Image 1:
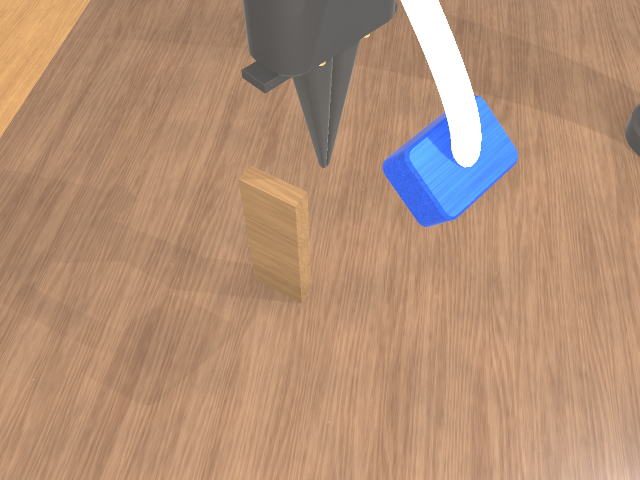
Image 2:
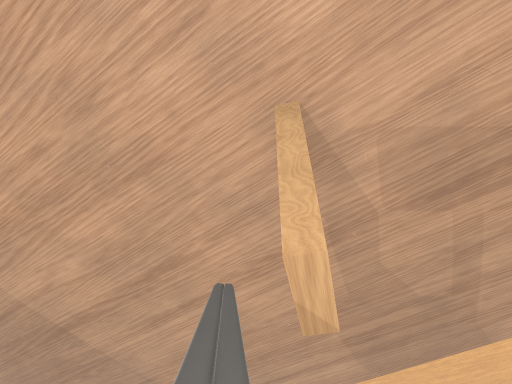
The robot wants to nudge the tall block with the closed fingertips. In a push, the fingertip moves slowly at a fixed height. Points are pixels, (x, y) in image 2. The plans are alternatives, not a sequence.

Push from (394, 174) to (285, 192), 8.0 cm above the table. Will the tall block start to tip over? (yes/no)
yes

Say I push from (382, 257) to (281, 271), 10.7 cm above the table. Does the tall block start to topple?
Yes
